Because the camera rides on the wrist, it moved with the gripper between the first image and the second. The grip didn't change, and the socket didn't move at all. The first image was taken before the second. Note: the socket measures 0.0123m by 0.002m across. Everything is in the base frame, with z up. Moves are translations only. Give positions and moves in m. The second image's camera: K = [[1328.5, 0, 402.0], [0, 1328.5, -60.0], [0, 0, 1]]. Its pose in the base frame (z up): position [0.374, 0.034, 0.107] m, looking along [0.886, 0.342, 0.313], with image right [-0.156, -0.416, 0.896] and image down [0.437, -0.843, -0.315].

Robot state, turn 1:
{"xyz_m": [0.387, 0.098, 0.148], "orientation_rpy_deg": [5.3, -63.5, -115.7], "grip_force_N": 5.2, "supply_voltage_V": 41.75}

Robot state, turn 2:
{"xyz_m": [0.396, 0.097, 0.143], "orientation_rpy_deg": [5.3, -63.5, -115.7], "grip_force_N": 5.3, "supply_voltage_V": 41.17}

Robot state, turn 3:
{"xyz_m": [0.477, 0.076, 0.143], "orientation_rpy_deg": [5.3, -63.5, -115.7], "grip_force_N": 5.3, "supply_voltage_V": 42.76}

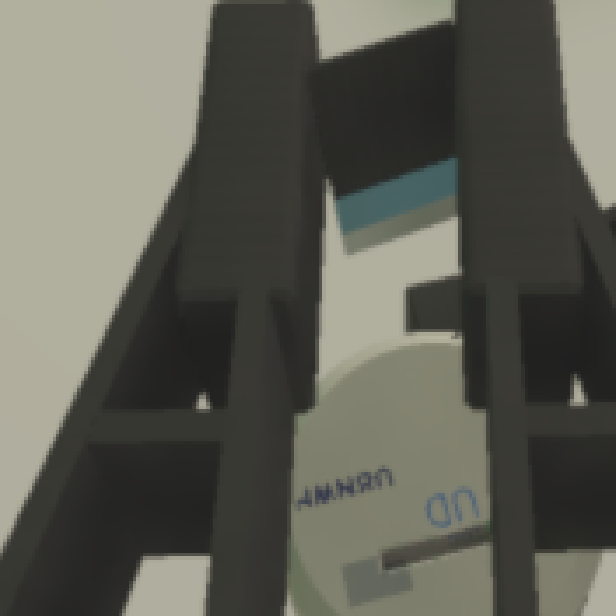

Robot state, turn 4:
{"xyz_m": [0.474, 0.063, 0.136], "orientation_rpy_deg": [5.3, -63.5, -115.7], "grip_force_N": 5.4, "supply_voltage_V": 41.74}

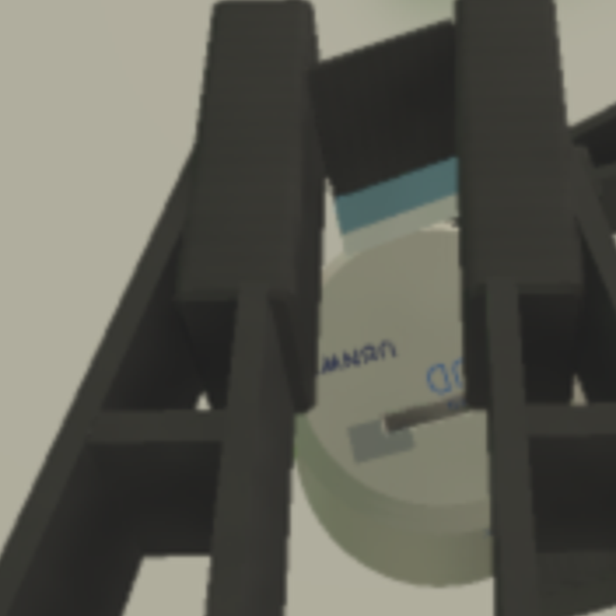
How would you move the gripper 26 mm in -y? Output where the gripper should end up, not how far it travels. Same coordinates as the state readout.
[0.474, 0.037, 0.136]

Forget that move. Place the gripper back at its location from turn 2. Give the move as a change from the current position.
[-0.078, 0.034, 0.007]

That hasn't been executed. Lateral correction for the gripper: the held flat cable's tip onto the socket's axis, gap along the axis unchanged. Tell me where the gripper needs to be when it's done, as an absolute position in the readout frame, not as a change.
[0.474, 0.062, 0.139]

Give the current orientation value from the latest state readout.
[5.3, -63.5, -115.7]
